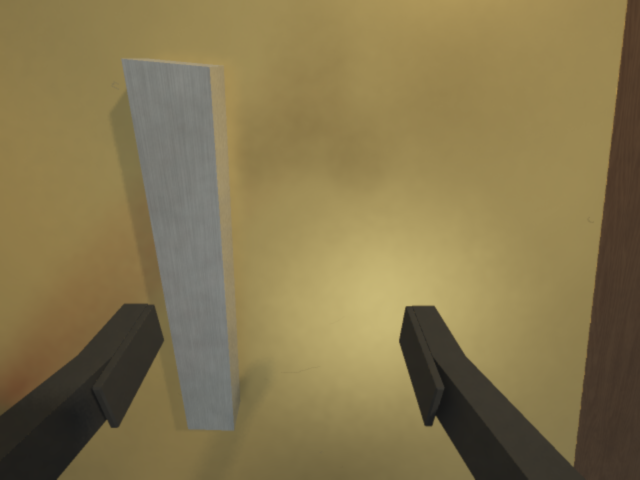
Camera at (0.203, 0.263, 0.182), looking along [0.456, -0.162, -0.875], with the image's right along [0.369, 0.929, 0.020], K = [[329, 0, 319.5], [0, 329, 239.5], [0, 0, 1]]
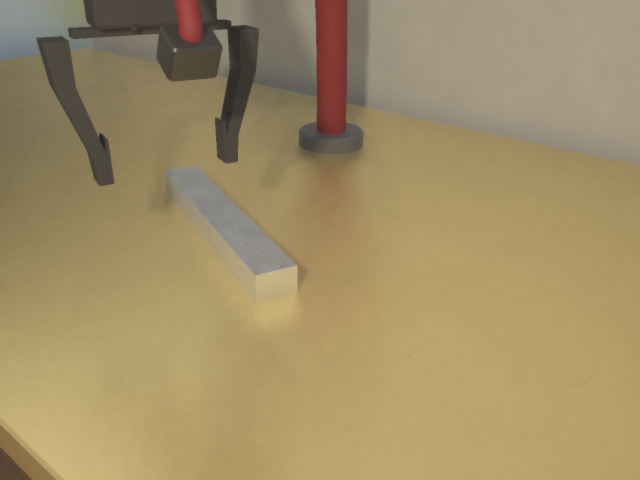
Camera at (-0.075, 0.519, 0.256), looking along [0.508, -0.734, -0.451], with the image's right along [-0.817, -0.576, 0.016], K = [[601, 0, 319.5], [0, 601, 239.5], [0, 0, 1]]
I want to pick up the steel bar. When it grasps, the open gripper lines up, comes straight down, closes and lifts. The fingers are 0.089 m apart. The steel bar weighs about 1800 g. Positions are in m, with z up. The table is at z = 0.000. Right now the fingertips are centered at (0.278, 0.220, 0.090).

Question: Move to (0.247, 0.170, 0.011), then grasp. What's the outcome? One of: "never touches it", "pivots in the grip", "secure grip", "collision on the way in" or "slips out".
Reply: pivots in the grip

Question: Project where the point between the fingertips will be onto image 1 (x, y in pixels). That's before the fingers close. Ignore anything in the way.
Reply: (188, 211)

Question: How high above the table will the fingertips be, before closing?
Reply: 0.011 m
